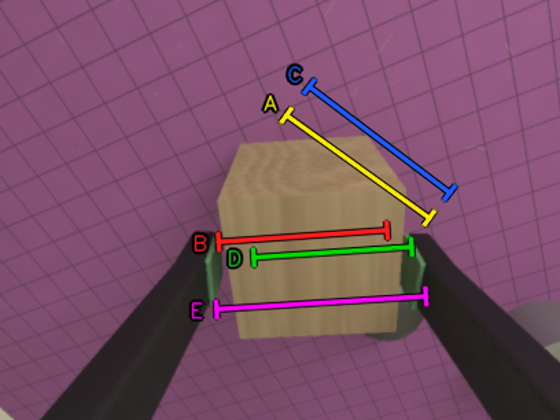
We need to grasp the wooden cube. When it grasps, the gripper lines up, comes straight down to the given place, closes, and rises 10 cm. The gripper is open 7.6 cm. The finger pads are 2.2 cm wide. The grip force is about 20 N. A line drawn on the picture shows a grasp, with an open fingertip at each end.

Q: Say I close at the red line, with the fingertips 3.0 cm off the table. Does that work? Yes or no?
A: Yes
